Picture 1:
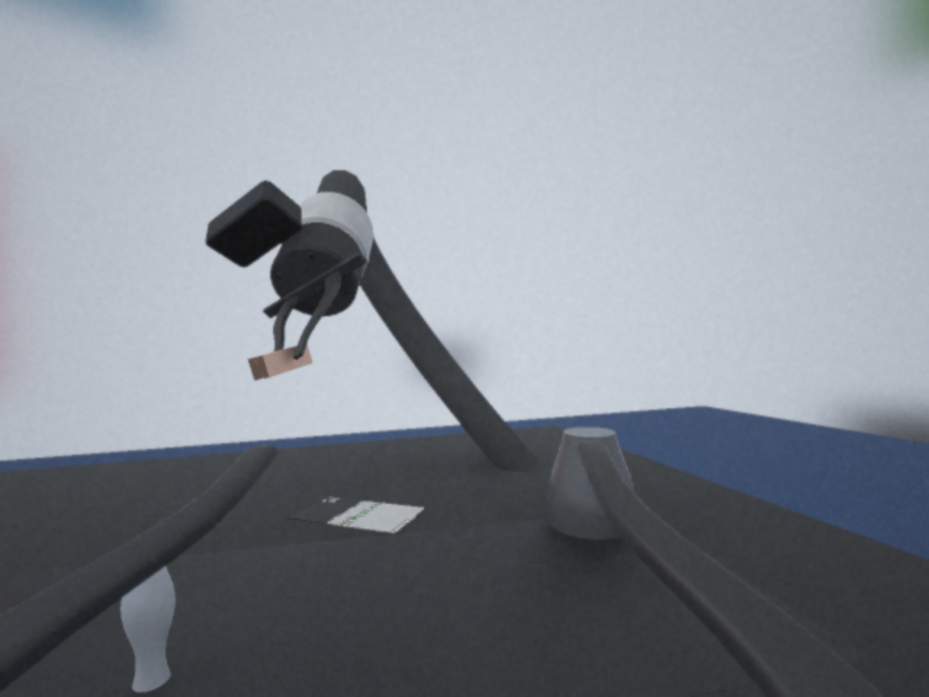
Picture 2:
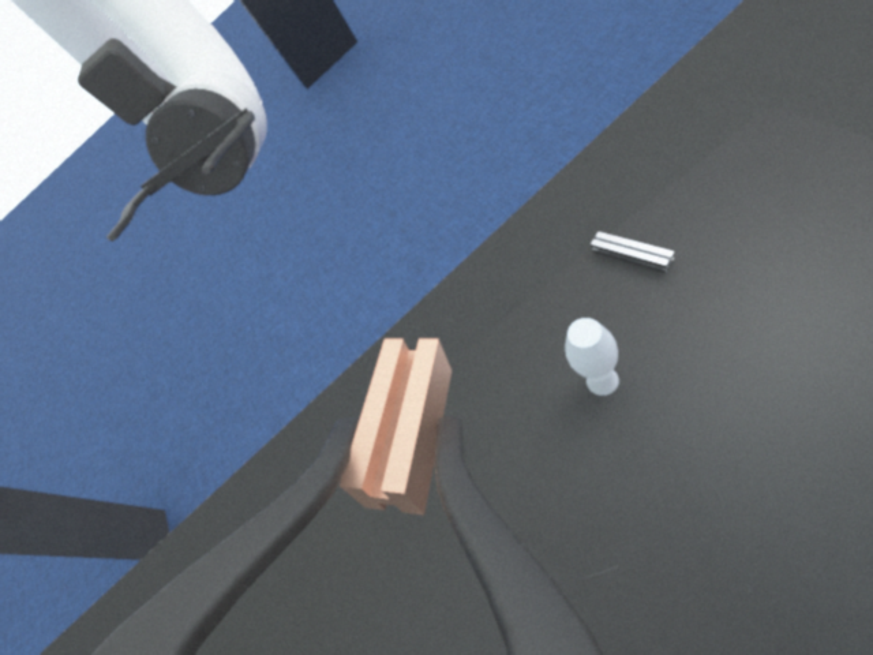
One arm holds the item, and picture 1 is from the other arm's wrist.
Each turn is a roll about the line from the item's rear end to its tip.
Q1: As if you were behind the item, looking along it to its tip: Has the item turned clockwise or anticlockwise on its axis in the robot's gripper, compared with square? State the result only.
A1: anticlockwise
